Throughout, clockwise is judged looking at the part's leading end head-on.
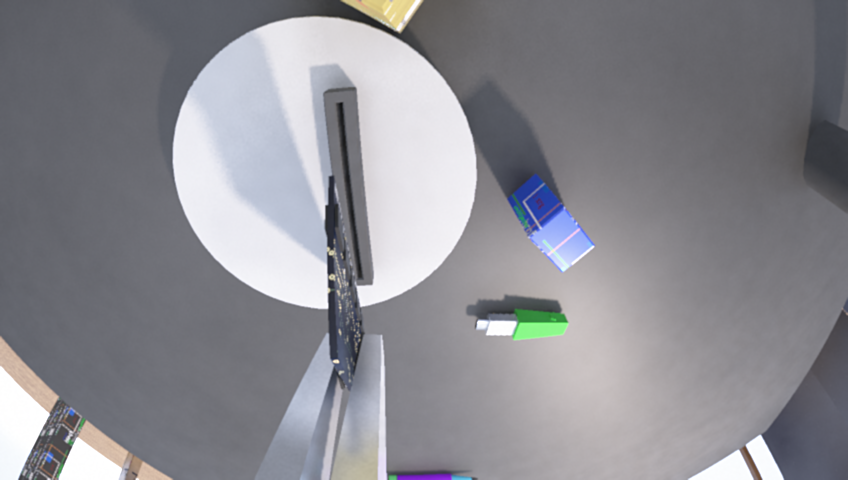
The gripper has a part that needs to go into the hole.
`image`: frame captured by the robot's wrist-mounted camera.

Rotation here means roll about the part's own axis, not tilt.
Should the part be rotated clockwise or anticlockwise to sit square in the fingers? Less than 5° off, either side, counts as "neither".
neither
